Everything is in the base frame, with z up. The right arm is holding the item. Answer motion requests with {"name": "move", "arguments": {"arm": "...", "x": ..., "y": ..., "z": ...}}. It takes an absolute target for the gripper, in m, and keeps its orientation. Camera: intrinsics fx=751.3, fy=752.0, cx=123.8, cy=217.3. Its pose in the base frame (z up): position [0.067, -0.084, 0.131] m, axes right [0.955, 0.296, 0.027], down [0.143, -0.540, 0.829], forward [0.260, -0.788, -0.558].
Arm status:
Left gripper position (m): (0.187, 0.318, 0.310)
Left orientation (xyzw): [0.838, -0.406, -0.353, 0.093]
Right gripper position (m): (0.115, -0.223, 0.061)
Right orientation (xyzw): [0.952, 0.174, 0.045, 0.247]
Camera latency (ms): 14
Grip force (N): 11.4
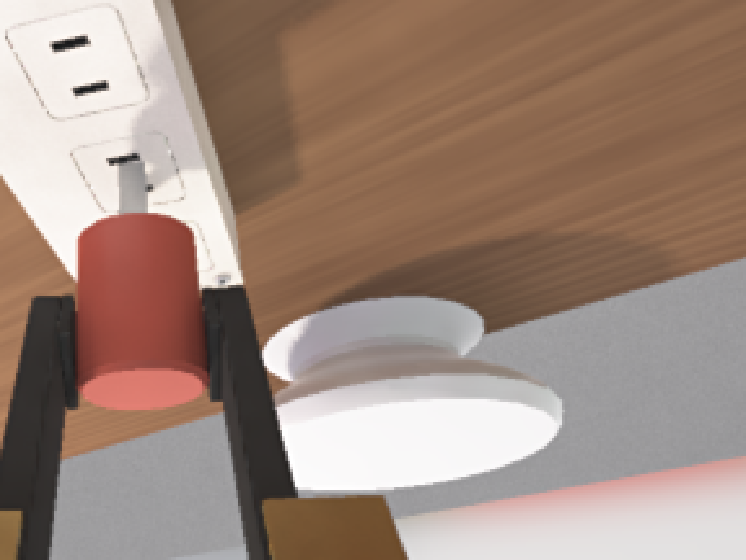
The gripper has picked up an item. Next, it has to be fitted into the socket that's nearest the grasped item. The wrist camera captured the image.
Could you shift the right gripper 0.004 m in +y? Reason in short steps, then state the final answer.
Now at (0.115, -0.223, 0.061)
Move by (0.000, 0.004, 0.000)
x: 0.115 + 0.000 = 0.115
y: -0.223 + 0.004 = -0.219
z: 0.061 + 0.000 = 0.061
Answer: {"name": "move", "arguments": {"arm": "right", "x": 0.115, "y": -0.219, "z": 0.061}}
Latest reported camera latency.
14 ms
